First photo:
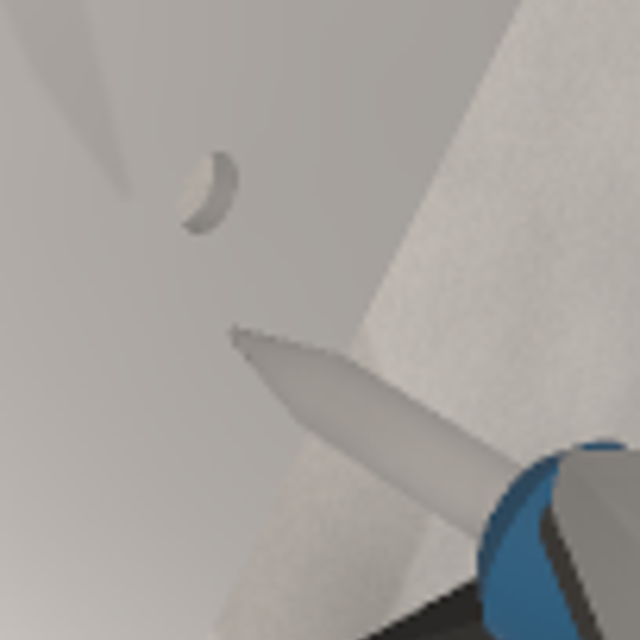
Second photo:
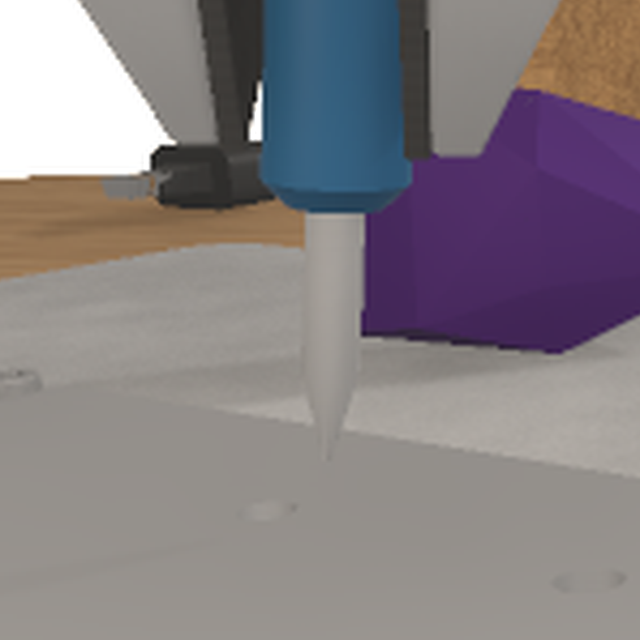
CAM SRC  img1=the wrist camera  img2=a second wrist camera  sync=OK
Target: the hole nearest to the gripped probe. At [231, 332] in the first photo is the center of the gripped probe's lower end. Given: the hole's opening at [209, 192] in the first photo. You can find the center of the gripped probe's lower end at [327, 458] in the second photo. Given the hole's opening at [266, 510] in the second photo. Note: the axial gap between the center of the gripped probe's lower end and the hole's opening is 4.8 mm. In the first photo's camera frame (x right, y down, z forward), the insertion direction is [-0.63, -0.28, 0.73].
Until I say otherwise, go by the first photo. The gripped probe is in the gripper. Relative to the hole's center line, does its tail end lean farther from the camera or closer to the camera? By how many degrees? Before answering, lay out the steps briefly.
If it were straight, the gripped probe would be seen about 55° from end-on
It's seen about 59° from end-on
Its tail end leans 59 - 55 = 4° farther from the camera, so its leading end points closer to the camera
Answer: farther, 4°
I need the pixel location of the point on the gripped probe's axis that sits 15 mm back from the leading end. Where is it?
[446, 469]
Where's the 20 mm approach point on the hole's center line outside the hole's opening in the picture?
[505, 314]
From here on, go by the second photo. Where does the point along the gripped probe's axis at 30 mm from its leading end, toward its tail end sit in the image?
[339, 73]
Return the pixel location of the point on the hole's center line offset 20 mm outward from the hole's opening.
[242, 264]
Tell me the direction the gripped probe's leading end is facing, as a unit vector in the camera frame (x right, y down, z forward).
[-0.05, 0.99, 0.13]
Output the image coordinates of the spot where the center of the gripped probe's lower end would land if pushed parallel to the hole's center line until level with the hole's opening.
[333, 518]
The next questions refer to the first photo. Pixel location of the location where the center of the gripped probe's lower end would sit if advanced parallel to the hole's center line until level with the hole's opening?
[168, 302]
